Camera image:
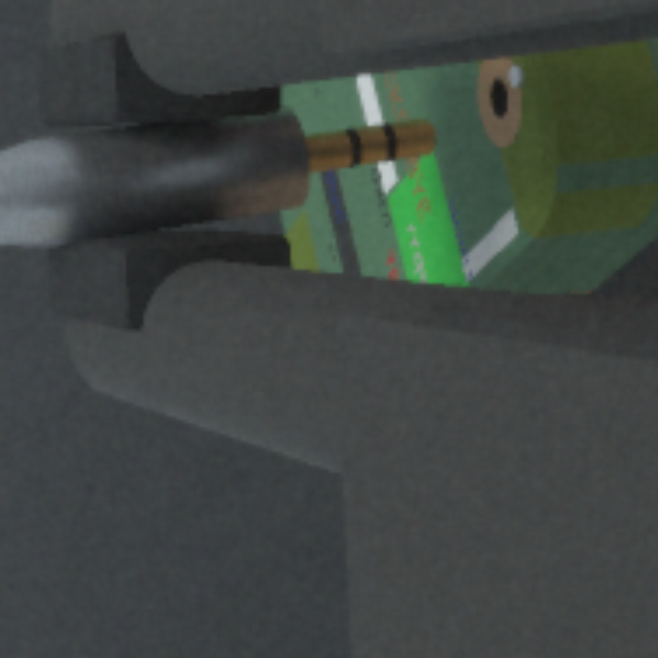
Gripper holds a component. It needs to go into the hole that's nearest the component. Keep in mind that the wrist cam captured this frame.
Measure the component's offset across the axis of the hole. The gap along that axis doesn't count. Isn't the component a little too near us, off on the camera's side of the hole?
Yes
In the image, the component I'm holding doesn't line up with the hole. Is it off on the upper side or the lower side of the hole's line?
lower
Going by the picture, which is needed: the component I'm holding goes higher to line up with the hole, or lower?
higher
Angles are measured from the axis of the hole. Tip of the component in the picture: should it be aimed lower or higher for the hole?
lower
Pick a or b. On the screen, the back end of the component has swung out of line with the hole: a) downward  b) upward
a
